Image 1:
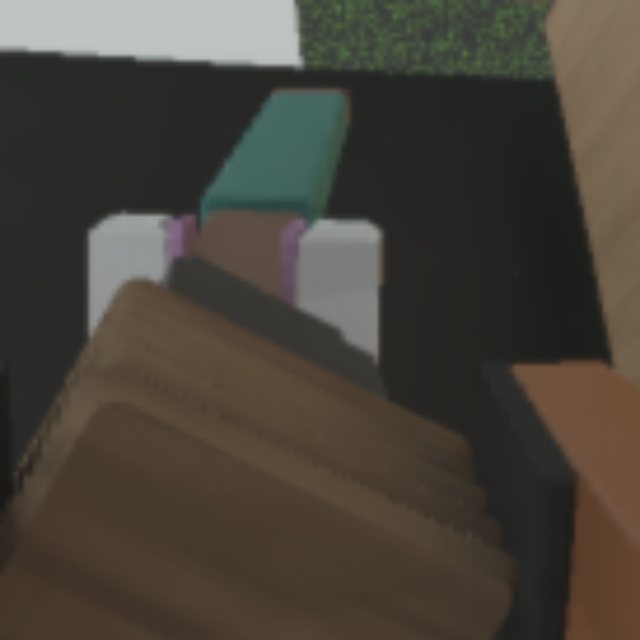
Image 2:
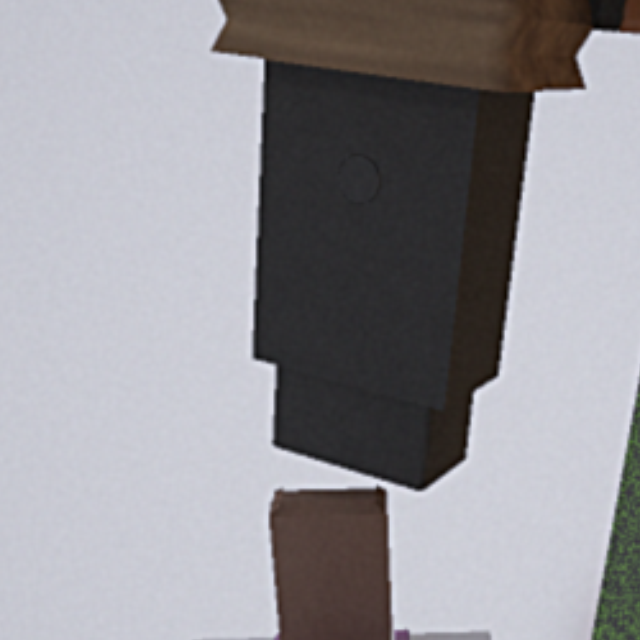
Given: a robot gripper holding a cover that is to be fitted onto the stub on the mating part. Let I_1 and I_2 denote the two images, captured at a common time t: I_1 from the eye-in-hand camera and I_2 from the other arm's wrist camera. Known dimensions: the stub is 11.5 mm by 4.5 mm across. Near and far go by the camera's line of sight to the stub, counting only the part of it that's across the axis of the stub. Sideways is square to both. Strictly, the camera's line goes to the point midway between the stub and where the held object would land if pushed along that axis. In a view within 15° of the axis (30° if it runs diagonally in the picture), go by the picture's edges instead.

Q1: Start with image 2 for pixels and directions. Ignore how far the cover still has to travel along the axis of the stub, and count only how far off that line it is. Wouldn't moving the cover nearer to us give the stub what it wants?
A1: Yes

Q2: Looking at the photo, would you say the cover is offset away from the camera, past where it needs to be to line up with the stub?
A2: Yes

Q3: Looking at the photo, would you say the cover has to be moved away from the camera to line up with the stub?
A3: No

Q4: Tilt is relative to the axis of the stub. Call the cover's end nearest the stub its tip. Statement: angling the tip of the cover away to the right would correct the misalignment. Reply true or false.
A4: true

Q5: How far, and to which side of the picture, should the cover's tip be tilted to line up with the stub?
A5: 7° to the right

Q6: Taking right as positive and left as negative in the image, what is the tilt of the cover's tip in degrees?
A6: -7°

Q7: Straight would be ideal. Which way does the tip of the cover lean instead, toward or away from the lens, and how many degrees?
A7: Toward the lens, 2°

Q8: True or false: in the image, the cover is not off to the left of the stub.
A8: True

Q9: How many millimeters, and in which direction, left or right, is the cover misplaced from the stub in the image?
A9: 4.2 mm, right

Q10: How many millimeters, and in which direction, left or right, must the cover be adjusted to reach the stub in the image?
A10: 4.2 mm, left

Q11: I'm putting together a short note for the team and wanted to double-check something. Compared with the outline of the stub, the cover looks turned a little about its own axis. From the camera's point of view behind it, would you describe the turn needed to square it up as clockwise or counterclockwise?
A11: Counterclockwise

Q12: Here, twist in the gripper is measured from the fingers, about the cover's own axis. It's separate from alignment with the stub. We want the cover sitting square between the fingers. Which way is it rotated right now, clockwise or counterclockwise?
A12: Right now it's rotated clockwise, by 28°.

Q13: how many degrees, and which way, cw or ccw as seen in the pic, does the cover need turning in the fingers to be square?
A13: 28° ccw

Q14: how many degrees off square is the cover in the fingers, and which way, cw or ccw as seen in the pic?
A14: 28° cw
